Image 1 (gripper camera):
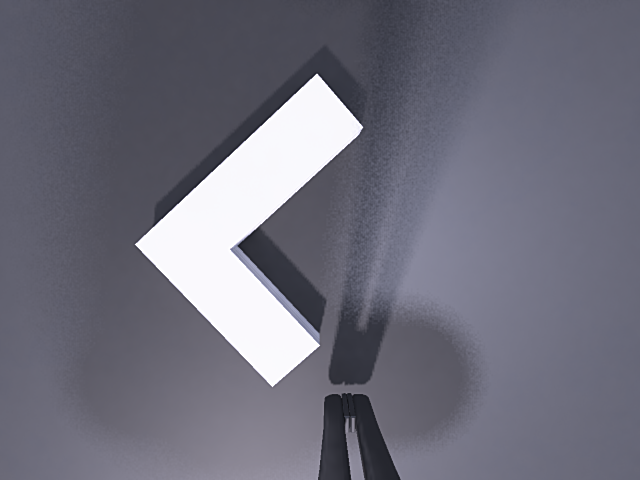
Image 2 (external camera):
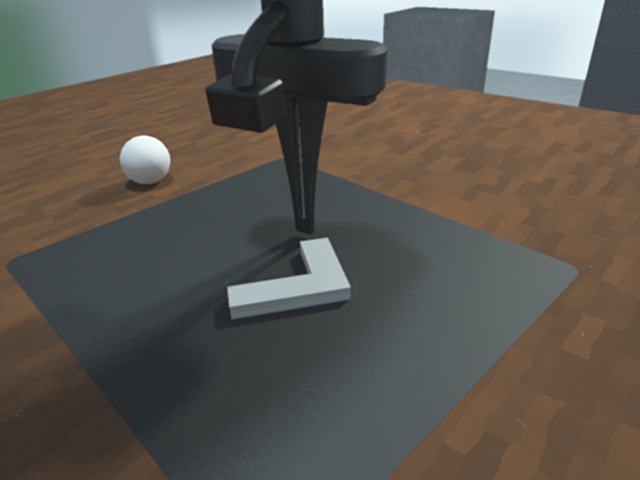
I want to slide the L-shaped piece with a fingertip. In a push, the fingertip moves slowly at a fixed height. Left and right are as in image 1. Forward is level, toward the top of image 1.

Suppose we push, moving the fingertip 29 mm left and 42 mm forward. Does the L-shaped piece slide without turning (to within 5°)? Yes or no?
No

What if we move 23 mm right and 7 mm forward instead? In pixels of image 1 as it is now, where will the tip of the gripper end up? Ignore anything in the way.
(408, 381)

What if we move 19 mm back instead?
(345, 447)
